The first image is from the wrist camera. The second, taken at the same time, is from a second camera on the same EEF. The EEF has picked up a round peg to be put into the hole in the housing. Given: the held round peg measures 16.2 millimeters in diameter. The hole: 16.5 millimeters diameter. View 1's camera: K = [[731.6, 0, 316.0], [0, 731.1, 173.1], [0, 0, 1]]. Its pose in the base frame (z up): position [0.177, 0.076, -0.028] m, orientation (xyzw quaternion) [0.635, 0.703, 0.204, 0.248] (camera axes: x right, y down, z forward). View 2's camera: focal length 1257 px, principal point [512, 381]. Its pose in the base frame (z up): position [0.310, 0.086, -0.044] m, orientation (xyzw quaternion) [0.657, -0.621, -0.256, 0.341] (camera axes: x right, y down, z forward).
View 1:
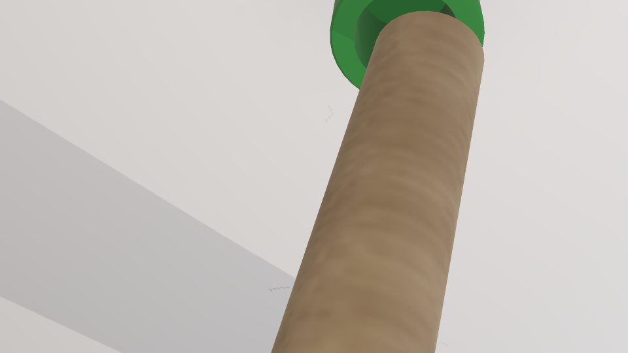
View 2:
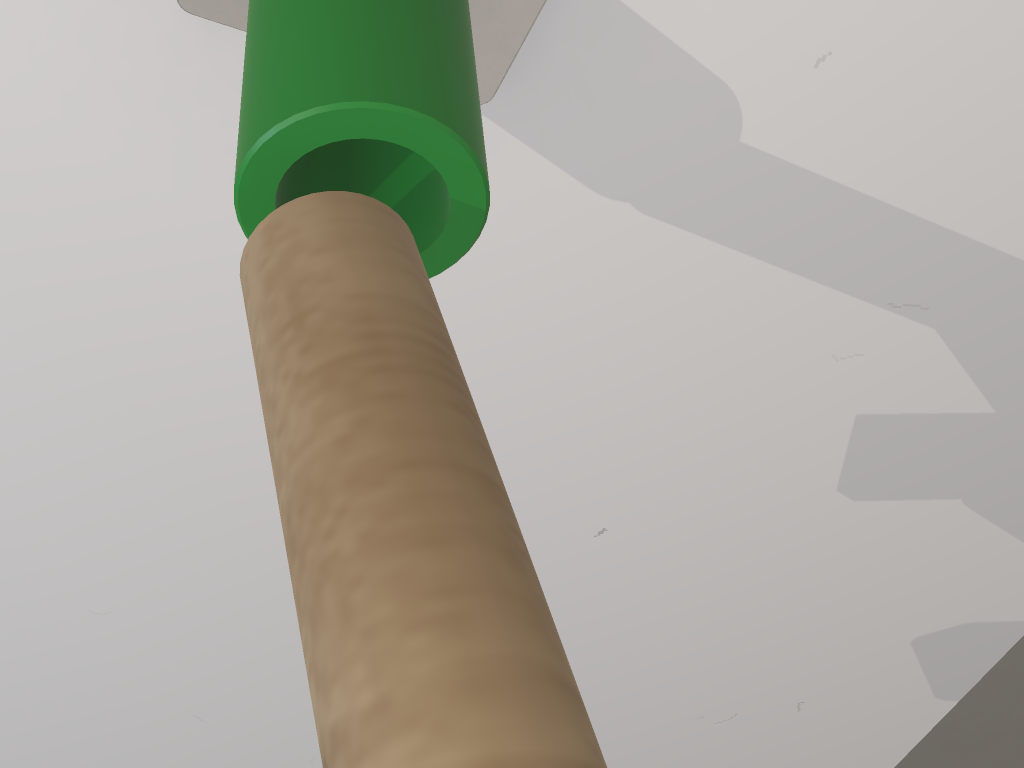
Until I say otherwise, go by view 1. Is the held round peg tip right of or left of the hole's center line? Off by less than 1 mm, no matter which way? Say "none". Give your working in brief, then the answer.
Tip at [428, 57], hole at [406, 38]
Gap along the axis ≈ 7.2 mm
Pushed straight in, it lands at [426, 35]
Its miss has a component of 20.8 px right
Scale that way ≈ 6.48 px/mm
Offset = 20.8 / 6.48 = 3.2 mm
Final answer: Right
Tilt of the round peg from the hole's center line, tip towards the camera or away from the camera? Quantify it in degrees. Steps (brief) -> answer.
If it were straight, the round peg would be seen about 28° from end-on
It's seen about 38° from end-on
Its back end leans 38 - 28 = 10° away from the camera, so its tip points towards the camera
Final answer: Towards, 10°
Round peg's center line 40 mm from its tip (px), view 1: [373, 275]
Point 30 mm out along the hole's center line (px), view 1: [407, 148]
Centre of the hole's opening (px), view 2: [363, 207]
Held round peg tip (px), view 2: [330, 268]
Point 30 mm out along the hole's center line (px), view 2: [367, 463]
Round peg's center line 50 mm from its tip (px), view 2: [450, 719]
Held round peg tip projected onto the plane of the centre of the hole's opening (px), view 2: [330, 214]
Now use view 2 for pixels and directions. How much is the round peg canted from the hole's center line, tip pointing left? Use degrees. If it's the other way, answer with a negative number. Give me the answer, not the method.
9
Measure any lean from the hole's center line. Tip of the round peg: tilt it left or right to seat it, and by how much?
Right by 9°
